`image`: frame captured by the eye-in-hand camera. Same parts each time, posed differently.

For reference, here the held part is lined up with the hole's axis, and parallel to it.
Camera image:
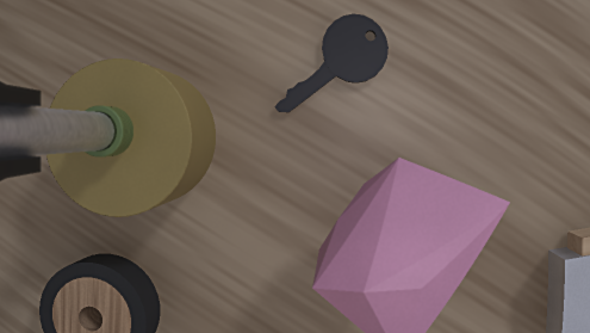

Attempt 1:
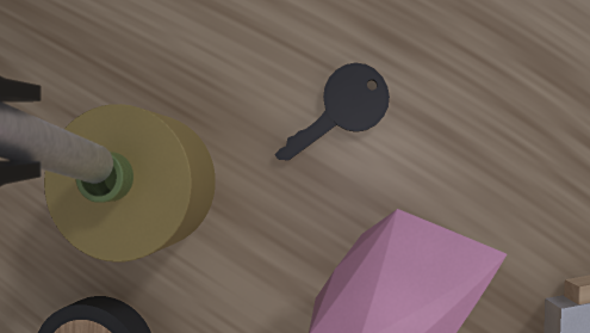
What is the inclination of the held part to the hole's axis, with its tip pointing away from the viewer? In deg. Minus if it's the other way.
0
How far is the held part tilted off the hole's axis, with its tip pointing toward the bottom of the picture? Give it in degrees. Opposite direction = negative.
7
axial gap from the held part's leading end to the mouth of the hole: 3 mm

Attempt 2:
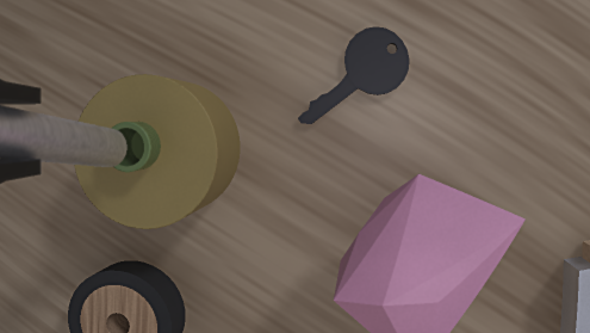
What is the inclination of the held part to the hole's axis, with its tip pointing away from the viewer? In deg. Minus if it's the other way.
-3
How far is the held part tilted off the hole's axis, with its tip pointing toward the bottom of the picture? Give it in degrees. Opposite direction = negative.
7
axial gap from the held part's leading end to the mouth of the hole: 10 mm

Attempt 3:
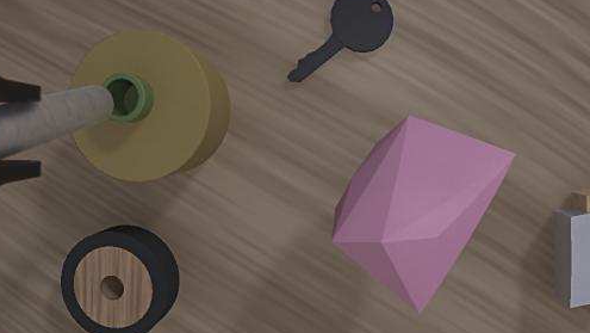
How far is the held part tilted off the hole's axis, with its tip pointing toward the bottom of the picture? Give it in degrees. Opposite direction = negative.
-9
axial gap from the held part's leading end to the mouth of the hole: 12 mm

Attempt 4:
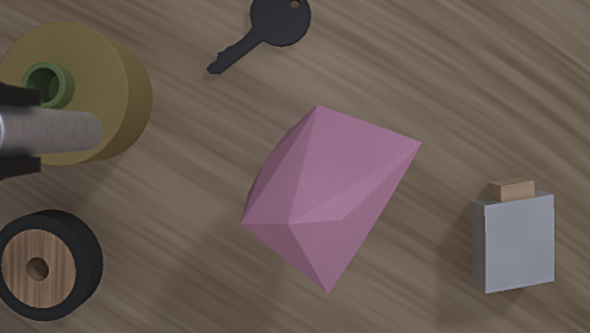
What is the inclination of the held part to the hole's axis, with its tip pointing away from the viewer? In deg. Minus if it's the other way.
0
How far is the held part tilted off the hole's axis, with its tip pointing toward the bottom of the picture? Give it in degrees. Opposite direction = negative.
0
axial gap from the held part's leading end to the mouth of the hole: 11 mm

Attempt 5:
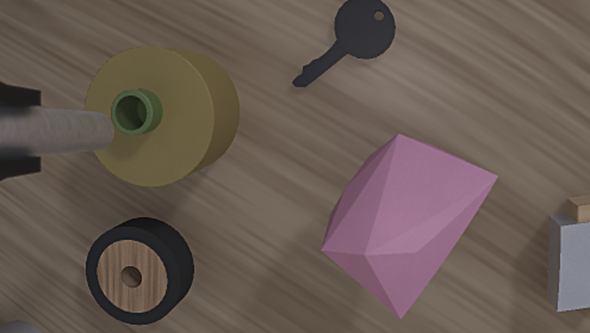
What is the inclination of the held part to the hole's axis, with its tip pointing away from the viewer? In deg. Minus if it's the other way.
5
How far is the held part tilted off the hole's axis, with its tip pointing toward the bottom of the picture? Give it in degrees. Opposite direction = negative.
4
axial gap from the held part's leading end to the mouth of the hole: 28 mm

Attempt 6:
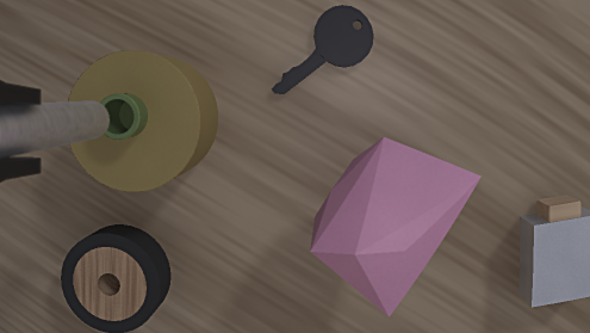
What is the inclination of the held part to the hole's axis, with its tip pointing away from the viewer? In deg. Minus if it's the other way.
0
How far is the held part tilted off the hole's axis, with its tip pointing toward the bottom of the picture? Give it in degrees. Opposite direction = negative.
0
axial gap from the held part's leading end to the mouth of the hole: 24 mm

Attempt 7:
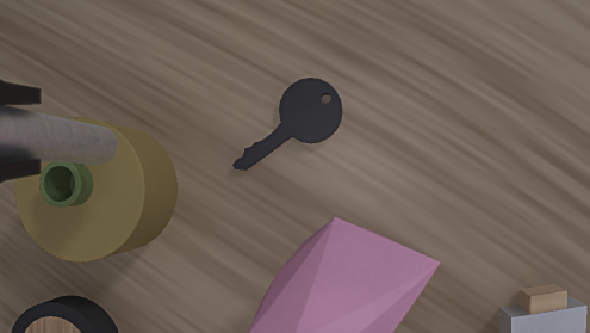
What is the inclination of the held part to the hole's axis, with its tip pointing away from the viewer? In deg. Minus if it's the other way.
0
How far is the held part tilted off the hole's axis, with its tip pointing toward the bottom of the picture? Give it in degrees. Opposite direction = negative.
0
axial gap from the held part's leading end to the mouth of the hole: 12 mm
